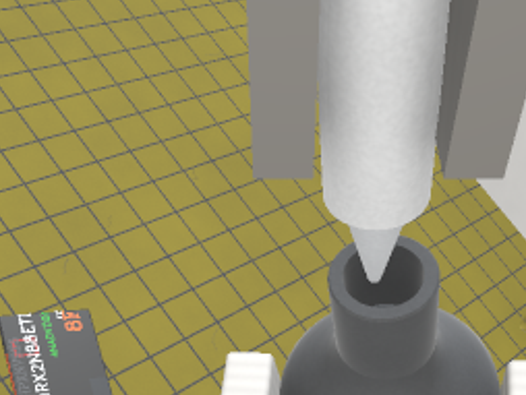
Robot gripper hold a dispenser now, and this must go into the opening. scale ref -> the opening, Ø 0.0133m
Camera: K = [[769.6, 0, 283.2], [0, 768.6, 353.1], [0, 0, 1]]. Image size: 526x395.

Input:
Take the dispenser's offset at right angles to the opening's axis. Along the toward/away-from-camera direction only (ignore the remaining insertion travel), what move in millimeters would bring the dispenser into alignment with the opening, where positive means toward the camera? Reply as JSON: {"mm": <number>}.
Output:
{"mm": -1.7}
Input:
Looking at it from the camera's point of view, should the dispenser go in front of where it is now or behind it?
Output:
behind
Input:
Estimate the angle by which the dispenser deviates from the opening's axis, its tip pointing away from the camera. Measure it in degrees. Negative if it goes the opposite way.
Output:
-3
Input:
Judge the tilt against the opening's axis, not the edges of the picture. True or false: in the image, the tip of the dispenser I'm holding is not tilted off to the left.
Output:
False
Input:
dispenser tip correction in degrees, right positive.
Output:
3
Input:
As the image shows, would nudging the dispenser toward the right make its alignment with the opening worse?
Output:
No
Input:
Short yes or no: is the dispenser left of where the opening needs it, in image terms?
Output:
Yes
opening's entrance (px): (383, 274)
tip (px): (374, 277)
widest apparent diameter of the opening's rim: 82 px
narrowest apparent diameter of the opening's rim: 64 px
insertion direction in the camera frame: [0.13, 0.53, 0.84]
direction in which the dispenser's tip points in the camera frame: [0.08, 0.59, 0.81]
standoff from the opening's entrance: 1.6 mm
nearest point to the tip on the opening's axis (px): (382, 268)
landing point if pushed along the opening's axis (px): (374, 283)
